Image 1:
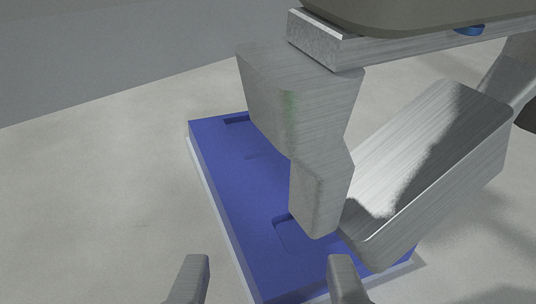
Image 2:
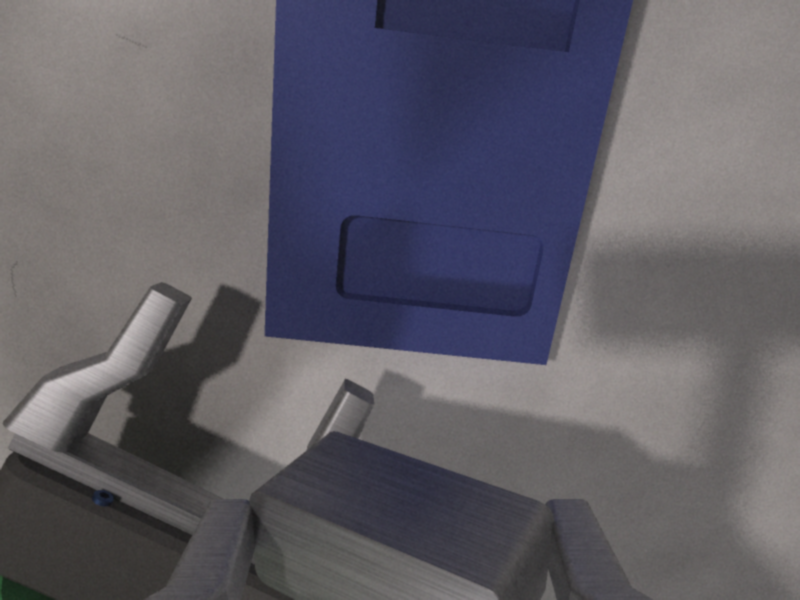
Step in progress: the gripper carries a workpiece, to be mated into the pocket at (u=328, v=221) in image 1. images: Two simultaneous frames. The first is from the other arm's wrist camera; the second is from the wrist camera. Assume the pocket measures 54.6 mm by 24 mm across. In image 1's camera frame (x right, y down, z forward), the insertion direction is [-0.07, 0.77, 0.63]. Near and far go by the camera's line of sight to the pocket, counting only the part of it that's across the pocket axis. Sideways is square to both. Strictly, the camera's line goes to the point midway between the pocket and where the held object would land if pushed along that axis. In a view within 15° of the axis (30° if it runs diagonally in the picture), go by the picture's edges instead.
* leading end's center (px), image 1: [413, 196]
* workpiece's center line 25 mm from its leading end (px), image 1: [405, 153]
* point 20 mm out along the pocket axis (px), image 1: [335, 193]
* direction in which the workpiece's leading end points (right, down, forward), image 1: [0.40, 0.56, 0.72]
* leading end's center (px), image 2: [428, 508]
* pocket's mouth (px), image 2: [438, 267]
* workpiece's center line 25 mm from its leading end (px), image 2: [365, 584]
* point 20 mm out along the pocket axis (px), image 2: [443, 296]
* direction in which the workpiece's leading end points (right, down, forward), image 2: [0.50, -0.30, 0.81]
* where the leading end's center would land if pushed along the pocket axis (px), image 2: [420, 380]
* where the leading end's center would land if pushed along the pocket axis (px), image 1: [370, 283]
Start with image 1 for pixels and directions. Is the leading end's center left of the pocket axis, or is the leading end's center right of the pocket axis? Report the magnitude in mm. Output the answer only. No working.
right, 27 mm
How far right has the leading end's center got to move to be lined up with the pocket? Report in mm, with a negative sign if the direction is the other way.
-27
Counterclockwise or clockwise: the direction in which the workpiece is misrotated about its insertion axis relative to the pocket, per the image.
counterclockwise
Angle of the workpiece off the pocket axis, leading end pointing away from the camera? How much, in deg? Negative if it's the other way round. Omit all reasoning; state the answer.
24
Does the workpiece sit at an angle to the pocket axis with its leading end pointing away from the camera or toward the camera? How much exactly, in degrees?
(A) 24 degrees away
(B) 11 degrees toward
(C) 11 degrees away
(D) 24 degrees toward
A
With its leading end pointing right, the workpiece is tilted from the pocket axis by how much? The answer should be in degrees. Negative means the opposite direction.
19
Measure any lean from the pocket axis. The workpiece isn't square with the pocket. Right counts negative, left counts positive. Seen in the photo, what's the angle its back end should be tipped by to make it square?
-19°
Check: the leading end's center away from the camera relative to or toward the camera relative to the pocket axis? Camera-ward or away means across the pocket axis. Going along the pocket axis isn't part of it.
toward
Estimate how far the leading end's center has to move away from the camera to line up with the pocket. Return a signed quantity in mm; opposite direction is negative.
23
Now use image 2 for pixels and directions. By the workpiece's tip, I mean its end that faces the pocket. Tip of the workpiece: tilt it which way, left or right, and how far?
30° to the left
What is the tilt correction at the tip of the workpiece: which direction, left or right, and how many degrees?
Left, 30°
